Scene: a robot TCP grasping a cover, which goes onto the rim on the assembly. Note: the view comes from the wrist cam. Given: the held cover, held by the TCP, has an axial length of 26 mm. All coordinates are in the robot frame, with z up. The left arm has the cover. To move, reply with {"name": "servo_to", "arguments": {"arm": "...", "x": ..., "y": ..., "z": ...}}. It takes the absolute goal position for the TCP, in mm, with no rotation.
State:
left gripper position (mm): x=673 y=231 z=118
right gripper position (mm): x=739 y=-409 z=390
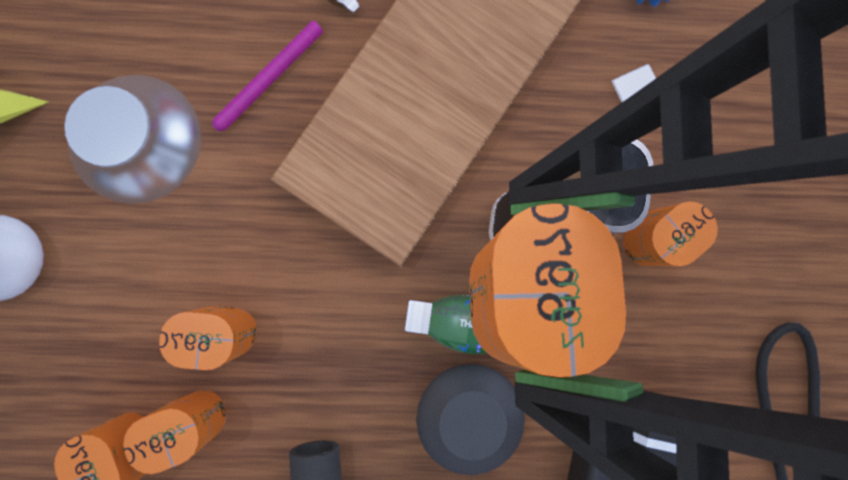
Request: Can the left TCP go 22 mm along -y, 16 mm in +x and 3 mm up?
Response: {"name": "servo_to", "arguments": {"arm": "left", "x": 689, "y": 209, "z": 121}}
